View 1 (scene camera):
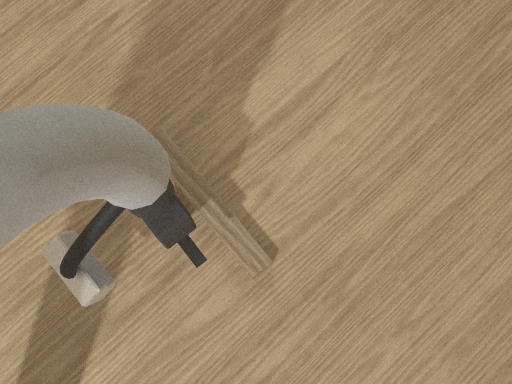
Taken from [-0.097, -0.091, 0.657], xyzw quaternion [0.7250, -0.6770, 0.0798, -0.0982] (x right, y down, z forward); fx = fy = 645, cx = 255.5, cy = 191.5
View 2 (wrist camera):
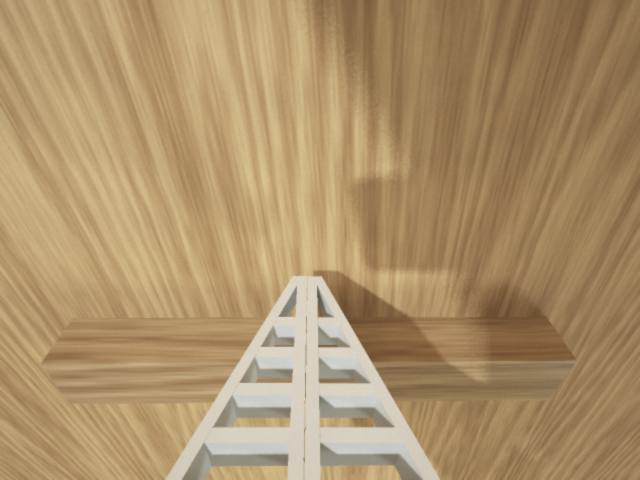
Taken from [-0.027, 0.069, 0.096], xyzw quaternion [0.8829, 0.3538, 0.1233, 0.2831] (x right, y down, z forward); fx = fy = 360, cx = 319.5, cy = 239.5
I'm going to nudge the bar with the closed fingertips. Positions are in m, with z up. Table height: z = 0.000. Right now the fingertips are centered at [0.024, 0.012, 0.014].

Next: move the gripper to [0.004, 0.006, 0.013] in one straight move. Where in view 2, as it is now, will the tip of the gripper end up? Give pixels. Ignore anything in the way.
[242, 257]

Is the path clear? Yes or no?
Yes
